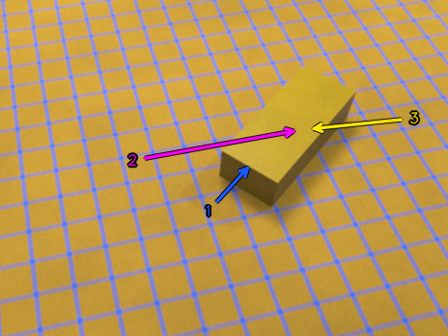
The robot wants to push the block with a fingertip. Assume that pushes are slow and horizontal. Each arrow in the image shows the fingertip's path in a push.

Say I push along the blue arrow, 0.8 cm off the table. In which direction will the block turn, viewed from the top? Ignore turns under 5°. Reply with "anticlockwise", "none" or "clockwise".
none
